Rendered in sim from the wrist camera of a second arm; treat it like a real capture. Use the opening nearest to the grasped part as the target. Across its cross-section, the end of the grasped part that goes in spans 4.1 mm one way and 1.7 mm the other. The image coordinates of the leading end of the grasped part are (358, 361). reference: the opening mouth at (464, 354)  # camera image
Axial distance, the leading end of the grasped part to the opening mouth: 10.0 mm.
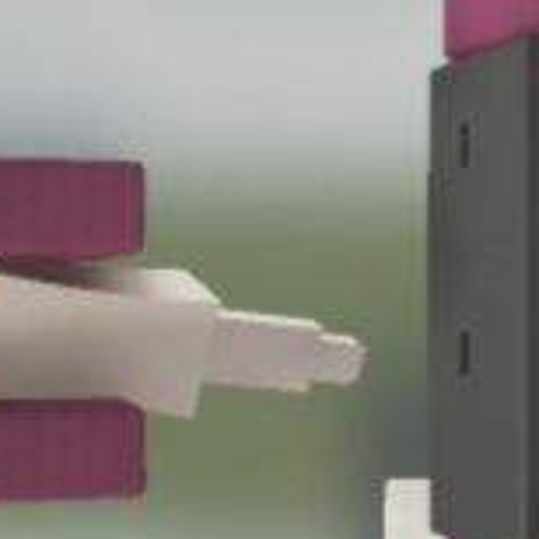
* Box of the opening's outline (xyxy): [460, 332, 469, 377]
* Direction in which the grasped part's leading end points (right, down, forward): [0.79, 0.11, 0.60]
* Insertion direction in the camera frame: [0.89, 0.00, 0.46]
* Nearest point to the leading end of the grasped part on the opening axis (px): (368, 356)
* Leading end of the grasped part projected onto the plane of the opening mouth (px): (453, 359)
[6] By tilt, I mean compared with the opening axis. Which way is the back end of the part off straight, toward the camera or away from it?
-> Toward the camera, by 10°.
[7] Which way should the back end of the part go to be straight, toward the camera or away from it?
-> Away from the camera, by 10°.
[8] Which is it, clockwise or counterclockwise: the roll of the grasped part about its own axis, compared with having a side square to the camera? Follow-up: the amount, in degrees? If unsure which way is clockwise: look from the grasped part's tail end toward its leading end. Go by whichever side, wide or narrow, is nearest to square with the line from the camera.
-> Can't tell exactly from this view: somewhere between 27 degrees clockwise and 11 degrees counterclockwise. I'd look again from closer, or from another side.
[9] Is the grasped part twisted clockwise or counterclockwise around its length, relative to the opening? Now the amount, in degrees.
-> Can't tell exactly from this view: somewhere between 53 degrees clockwise and 14 degrees clockwise. A closer look or another angle would help.
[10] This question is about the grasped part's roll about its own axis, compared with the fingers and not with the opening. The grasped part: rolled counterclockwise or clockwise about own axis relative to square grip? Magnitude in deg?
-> Can't tell exactly from this view: probably between 24 degrees clockwise and 15 degrees counterclockwise. A closer look or another angle would help.
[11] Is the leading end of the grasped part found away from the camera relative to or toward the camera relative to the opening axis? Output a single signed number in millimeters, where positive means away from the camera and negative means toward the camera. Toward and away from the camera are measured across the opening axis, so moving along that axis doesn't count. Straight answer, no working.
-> 2.6
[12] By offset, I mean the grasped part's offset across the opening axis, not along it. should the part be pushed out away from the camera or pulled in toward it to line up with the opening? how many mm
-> pulled in toward the camera, 2.6 mm
